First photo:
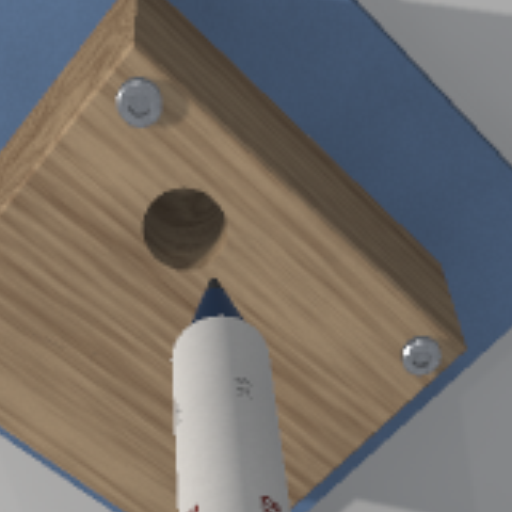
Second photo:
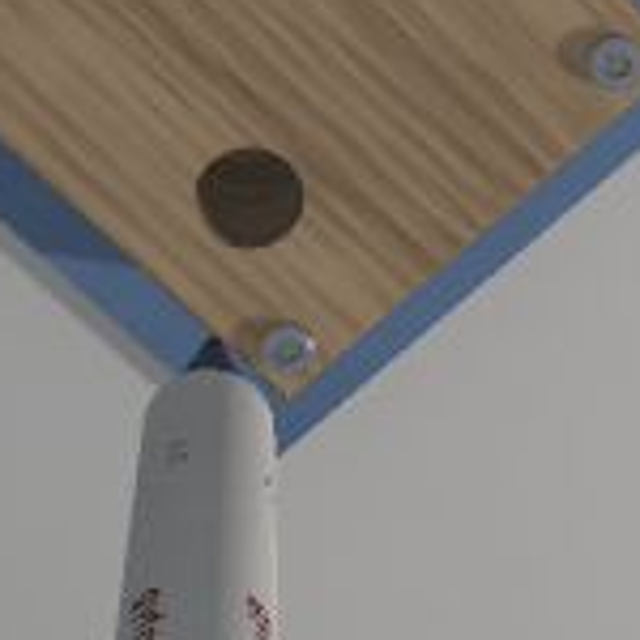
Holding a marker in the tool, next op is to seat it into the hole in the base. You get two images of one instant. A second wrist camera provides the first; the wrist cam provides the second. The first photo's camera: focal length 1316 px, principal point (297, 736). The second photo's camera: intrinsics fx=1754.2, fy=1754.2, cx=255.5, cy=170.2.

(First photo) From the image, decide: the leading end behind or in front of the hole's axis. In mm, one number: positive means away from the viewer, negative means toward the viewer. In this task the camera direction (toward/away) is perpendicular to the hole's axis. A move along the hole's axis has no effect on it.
-4.9
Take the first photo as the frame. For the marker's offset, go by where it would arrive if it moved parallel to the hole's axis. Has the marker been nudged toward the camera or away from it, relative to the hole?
Toward it
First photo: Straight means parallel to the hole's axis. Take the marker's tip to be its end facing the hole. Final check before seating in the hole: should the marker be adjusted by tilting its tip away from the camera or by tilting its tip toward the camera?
It should be adjusted by tilting its tip 2° away from the camera.
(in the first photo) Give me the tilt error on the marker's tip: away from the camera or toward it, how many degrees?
Toward the camera, 2°
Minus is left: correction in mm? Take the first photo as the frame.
-3.9 mm
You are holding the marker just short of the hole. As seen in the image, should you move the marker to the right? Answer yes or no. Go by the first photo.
No
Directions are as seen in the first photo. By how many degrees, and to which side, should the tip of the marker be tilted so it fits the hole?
2° to the right
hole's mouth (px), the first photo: (185, 230)
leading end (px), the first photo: (213, 281)
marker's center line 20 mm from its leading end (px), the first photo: (221, 363)
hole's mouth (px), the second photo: (249, 198)
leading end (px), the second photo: (213, 341)
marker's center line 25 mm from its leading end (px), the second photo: (206, 459)
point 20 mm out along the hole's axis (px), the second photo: (252, 271)
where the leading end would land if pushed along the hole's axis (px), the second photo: (213, 235)
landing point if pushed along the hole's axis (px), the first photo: (210, 198)
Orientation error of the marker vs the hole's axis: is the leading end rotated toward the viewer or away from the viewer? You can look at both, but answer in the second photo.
away
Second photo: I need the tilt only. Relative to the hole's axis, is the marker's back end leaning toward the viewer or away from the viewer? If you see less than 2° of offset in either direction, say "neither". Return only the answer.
toward
